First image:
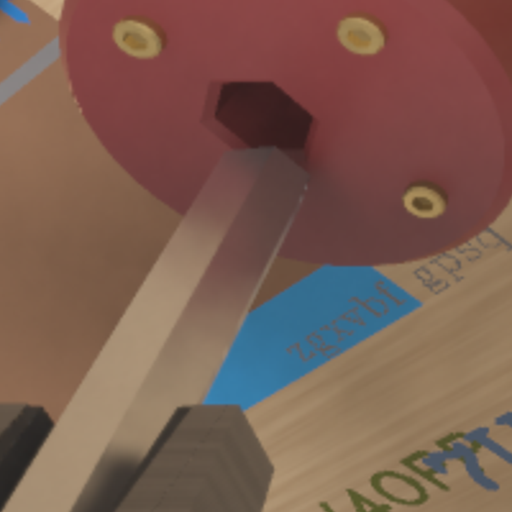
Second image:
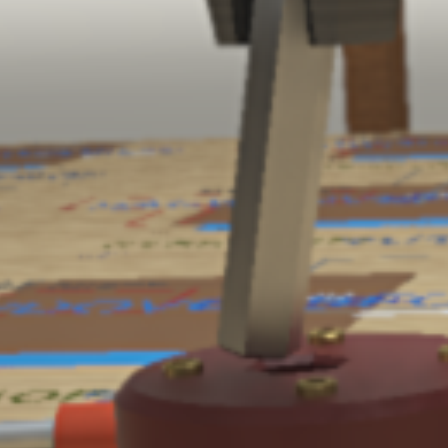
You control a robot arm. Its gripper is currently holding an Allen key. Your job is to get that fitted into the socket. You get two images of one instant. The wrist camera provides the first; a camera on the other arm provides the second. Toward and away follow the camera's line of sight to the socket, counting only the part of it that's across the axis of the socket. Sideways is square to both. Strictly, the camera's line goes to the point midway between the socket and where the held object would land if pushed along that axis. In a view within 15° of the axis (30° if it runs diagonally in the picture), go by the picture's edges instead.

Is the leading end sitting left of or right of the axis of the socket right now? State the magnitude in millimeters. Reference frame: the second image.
Left, 4.4 mm
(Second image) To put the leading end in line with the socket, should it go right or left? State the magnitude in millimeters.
Right, 4.4 mm
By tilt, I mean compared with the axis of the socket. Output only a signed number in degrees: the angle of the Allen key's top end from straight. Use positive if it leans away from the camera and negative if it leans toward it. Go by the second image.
-5
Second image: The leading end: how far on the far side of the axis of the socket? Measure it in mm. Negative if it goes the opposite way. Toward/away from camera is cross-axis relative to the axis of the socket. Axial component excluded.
-3.4
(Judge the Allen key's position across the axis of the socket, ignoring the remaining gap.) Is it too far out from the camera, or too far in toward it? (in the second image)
Too far in toward the camera, 3.4 mm.
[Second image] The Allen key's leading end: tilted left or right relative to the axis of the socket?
Left
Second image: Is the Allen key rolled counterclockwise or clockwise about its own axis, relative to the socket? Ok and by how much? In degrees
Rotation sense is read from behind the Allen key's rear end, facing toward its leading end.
Clockwise, 1°
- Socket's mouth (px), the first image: (259, 122)
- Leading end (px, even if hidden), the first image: (264, 177)
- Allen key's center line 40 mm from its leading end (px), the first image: (93, 487)
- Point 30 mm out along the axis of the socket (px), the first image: (85, 345)
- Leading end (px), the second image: (258, 350)
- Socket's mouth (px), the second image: (297, 363)
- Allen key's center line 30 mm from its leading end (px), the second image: (287, 91)
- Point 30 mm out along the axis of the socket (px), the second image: (283, 106)
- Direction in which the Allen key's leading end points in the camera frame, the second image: [-0.14, 0.98, 0.17]
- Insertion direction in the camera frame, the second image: [0.03, 0.99, 0.12]
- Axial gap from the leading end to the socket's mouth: 2.4 mm
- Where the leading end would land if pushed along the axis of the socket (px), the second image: (259, 371)
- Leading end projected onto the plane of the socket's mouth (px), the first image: (275, 162)
